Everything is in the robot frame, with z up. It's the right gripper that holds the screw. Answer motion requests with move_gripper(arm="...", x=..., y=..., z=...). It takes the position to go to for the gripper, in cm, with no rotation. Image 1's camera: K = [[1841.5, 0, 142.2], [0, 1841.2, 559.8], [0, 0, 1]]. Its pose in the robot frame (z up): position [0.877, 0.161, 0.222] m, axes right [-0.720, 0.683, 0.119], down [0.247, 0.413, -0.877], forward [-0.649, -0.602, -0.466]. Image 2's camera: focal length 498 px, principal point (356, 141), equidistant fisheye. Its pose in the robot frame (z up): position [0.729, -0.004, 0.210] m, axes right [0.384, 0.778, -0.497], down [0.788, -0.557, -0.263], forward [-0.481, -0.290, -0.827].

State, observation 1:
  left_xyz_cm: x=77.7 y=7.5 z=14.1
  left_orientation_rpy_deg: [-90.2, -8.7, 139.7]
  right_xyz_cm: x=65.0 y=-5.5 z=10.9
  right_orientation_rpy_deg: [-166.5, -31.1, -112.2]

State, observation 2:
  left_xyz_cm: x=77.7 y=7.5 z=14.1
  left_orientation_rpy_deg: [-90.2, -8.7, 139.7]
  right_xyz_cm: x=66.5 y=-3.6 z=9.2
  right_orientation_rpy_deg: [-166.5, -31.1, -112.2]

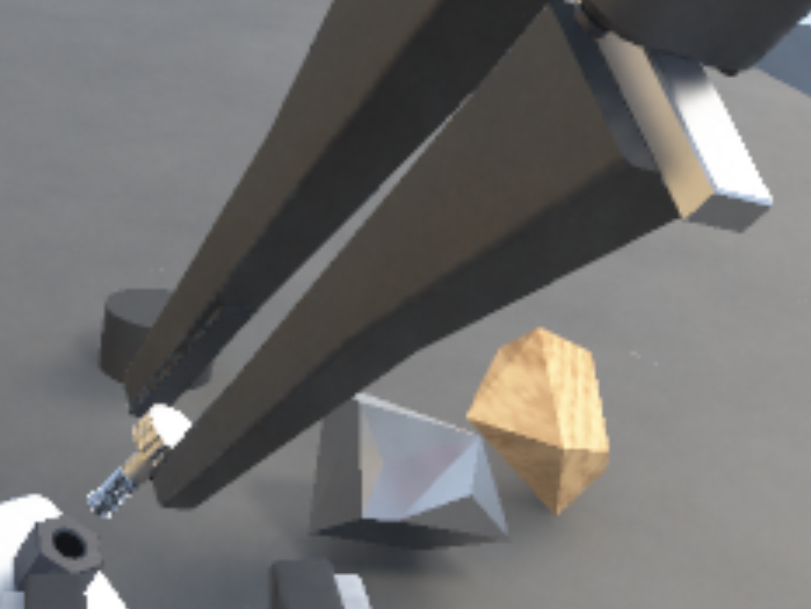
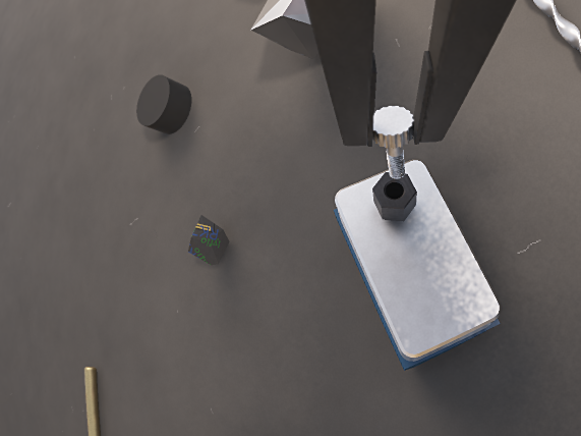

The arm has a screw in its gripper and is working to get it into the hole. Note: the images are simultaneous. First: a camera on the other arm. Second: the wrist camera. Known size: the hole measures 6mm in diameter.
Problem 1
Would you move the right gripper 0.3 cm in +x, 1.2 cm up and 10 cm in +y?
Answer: move_gripper(arm="right", x=66.8, y=6.4, z=10.4)
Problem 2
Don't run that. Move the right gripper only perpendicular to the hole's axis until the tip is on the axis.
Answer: move_gripper(arm="right", x=66.5, y=-3.7, z=9.2)
